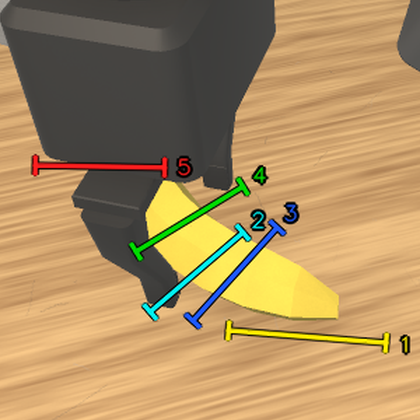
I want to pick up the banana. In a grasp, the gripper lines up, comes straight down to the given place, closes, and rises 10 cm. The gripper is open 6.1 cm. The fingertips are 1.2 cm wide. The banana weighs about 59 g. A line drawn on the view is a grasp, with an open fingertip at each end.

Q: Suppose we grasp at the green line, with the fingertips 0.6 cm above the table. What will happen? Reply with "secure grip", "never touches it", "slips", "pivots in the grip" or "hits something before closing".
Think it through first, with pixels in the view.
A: Open fingertips: (136, 251) and (242, 186)
Way in: clear.
The fingers overlap it by 2.1 cm from their tips.
Width at the pads: 3.3 cm
Once gripped, the pads press on it about 10° from head-on.
Weight: about 59 g
Center of mass: (205, 240), 1.9 cm horizontally from the middle of where it's gripped
The pads can hold that.
Answer: secure grip
